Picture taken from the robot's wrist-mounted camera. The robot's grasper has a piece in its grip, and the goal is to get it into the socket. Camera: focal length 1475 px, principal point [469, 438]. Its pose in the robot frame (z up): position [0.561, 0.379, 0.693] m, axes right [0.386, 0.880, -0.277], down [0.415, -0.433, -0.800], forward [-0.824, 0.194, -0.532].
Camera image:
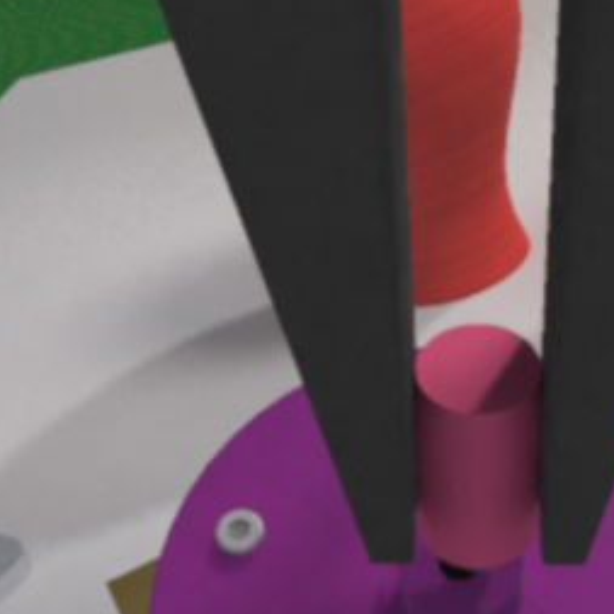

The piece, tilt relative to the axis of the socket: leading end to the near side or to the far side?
near side

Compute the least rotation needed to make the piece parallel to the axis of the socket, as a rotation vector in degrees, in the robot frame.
[7, 10, -4]

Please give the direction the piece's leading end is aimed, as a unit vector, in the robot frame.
[-0.35, -0.14, -0.93]

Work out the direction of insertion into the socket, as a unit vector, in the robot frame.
[-0.50, 0.00, -0.86]

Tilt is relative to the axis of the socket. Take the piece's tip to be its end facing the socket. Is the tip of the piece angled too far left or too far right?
Too far left

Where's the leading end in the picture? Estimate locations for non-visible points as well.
[477, 554]

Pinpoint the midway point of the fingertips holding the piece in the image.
[478, 497]

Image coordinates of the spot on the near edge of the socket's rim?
[462, 581]

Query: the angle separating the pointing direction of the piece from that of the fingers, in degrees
0°

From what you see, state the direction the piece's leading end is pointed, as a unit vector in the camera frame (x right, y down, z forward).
[0.00, 0.66, 0.75]

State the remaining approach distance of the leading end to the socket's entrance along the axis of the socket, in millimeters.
1 mm

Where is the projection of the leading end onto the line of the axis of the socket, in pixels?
[459, 555]

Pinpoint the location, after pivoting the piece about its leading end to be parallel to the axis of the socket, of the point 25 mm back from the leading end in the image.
[465, 427]

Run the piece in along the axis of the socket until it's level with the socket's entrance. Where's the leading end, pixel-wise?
[478, 560]
